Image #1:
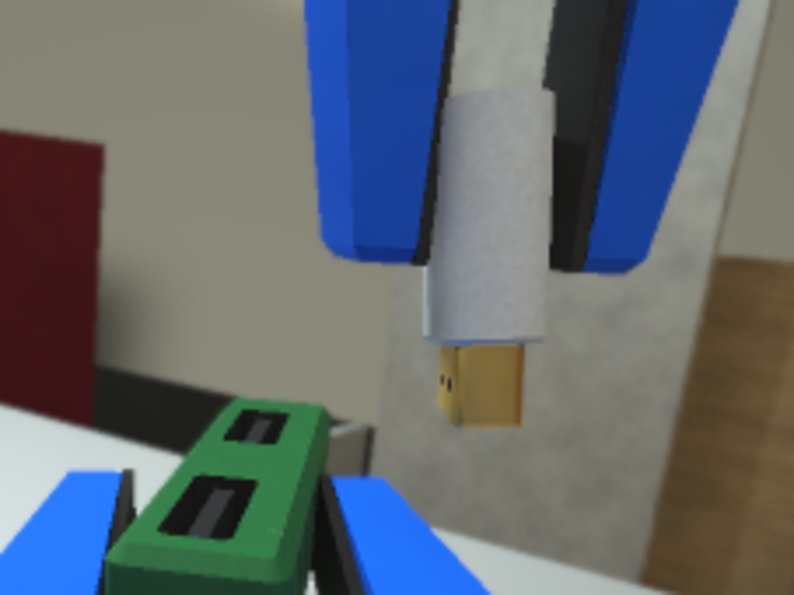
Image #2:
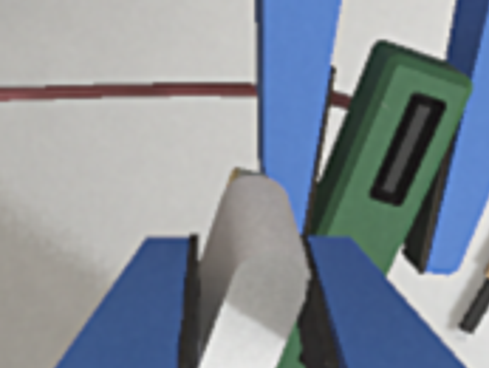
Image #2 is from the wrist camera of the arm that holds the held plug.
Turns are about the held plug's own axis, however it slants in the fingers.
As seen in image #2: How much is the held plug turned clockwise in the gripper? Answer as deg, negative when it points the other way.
17
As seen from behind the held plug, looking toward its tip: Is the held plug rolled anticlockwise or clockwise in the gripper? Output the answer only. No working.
clockwise
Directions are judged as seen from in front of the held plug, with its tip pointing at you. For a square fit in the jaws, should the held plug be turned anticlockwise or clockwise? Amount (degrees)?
clockwise, 17°
